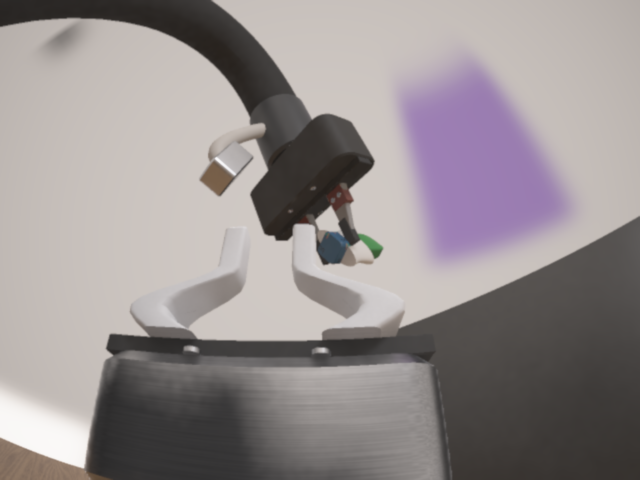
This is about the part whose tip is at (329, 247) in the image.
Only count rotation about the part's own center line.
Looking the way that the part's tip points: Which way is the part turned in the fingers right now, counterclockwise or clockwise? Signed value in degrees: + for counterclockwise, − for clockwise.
-27

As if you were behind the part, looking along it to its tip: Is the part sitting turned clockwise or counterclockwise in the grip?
clockwise

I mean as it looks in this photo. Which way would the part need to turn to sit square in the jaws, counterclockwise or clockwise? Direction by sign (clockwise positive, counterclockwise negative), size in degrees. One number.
+27

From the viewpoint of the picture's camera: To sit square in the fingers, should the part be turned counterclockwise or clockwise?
clockwise
